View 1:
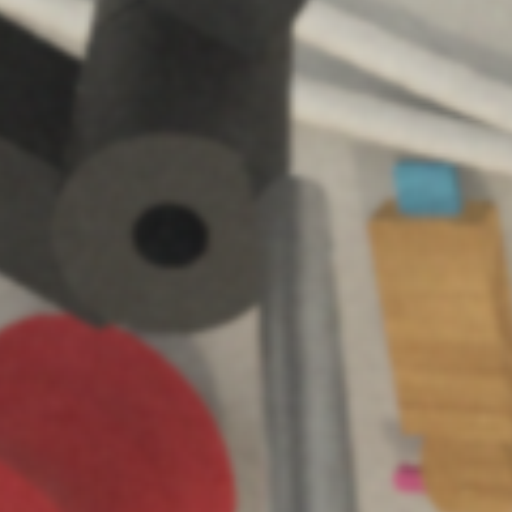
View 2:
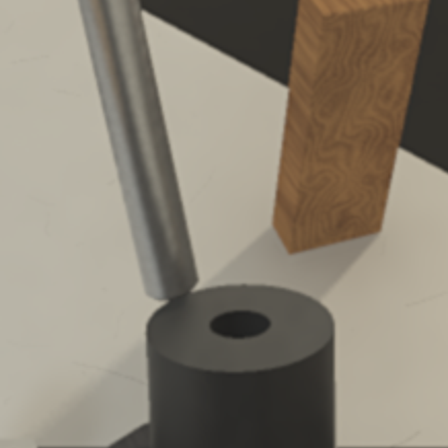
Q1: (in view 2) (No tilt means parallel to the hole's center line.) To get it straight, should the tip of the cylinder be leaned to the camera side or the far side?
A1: Lean it 2° to the camera side.
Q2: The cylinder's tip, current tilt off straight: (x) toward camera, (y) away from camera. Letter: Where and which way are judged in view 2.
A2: y
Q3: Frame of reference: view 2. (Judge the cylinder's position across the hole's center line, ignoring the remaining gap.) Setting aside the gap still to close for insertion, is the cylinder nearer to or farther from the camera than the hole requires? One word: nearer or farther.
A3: farther
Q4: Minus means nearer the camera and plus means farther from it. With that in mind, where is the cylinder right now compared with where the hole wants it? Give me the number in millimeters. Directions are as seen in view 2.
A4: +6.8 mm
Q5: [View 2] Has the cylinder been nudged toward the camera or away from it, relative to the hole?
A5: Away from it
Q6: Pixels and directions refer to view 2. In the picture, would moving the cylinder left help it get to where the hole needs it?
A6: No
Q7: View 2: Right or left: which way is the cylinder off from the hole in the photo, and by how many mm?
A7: Left, 6.0 mm
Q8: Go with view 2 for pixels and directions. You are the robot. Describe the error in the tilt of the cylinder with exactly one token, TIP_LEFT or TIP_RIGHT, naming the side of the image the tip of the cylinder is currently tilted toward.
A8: TIP_RIGHT
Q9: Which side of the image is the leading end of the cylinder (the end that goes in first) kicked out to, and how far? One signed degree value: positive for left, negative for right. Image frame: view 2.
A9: -9°
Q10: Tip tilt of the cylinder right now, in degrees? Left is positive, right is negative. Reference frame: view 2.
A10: -9°
